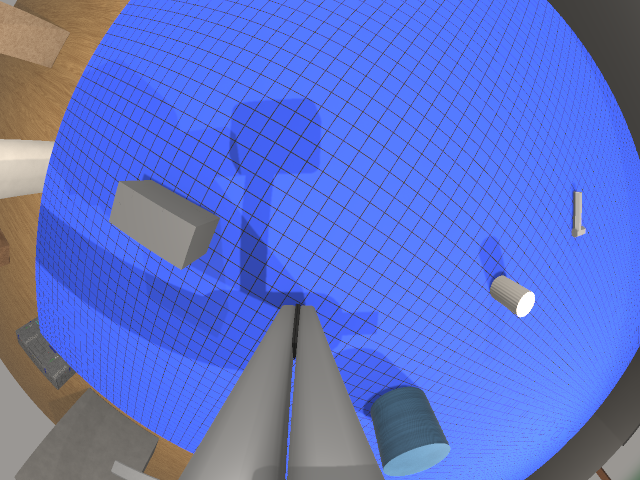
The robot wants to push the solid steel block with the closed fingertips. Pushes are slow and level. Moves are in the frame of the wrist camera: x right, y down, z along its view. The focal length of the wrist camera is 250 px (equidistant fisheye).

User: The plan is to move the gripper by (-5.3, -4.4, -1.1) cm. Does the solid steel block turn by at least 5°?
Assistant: No

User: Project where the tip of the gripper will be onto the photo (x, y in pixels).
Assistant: (203, 236)
